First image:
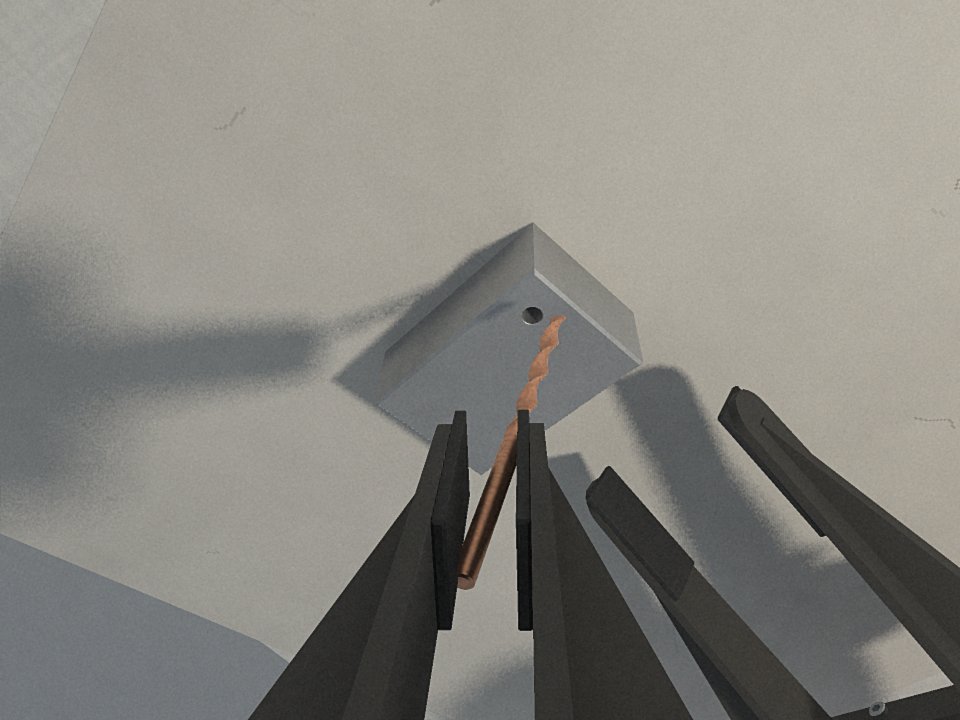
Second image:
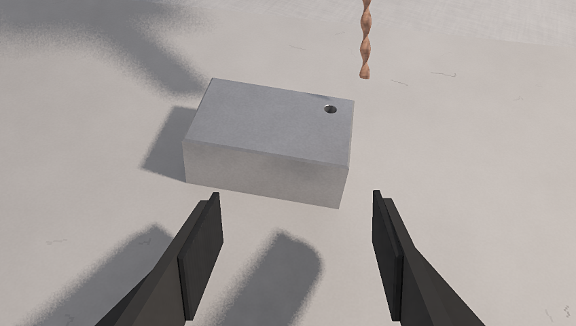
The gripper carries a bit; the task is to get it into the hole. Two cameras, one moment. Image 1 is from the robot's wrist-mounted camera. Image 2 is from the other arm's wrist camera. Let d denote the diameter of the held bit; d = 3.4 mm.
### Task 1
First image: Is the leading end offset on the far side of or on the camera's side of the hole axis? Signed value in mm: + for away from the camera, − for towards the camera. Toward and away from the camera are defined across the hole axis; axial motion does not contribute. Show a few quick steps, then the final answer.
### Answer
The first image: leading end at (557, 318), hole at (532, 315)
The second image: leading end at (364, 77), hole at (330, 109)
Let g be the gap along the axis, d the offset away from the first image's camera, and s the offset to the right in the first image
s ≈ 5.1 mm
In the first image it looks 0.7 mm out along the axis: 0.58 g + 0.81 d - 0.02 s = 0.7
In the second image it looks 12.0 mm out along the axis: 0.79 g - 0.47 d - 0.39 s = 12.0
Solving: g = 12.8 mm, d = -8.2 mm
=> -8.2
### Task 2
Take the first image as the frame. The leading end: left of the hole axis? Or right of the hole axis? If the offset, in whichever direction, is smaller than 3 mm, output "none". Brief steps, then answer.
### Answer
Leading end at (557, 318), hole at (532, 315)
Gap along the axis ≈ 12.8 mm
Pushed straight in, it lands at (555, 282)
Its miss has a component of 24.4 px right
Scale that way ≈ 4.82 px/mm
Offset = 24.4 / 4.82 = 5.1 mm
=> Right
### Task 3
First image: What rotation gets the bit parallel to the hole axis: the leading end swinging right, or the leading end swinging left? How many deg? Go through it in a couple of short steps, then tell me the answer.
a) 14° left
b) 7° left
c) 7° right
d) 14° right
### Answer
Leading end at (557, 318)
50 mm back along its center line: (485, 517)
If it were straight, that would be at (572, 525)
The difference has a component of 86.5 px left
At about 7.01 px/mm, that's 86.5 / 7.01 = 12.3 mm
Its back end leans asin(12.3 / 50) = 14° that way, so its leading end points right
=> a
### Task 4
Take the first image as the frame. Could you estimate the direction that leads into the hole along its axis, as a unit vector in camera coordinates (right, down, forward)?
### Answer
[0.04, -0.63, 0.78]
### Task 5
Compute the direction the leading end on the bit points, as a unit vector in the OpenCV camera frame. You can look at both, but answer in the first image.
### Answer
[0.28, -0.61, 0.74]
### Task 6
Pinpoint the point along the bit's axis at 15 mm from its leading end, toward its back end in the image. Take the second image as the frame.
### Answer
(365, 33)
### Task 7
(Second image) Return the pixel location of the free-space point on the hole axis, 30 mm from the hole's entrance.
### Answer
(345, 30)
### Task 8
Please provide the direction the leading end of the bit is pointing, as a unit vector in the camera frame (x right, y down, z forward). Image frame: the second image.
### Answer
[0.07, 0.82, 0.56]
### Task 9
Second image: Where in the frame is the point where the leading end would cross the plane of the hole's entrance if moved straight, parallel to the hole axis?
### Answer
(357, 108)
